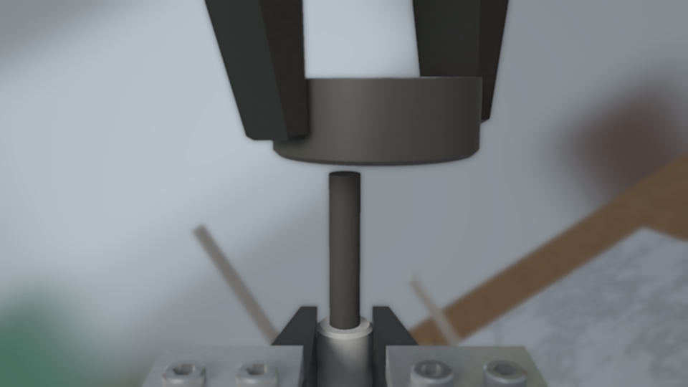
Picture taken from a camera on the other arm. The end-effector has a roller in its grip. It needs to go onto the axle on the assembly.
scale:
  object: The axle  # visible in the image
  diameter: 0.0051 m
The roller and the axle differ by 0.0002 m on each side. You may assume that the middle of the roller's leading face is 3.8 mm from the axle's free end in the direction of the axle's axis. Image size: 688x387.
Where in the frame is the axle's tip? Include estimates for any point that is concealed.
(344,173)
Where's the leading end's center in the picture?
(375,152)
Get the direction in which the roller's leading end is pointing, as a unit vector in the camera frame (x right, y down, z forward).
[0.01, 0.98, 0.20]
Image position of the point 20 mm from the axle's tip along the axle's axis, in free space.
(344,40)
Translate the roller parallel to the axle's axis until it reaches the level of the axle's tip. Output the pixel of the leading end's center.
(374,177)
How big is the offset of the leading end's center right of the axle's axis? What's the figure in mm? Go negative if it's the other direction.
4.6
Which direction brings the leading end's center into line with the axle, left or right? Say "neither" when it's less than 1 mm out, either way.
Left
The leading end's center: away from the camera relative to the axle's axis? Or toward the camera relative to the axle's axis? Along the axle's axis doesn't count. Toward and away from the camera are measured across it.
Toward
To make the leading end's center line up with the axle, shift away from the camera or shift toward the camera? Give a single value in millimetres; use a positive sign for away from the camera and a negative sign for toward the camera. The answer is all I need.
3.0
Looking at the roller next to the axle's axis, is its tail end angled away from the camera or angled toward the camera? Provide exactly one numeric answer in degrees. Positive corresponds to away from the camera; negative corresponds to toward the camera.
1
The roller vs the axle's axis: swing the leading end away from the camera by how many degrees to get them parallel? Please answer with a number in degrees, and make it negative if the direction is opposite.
1
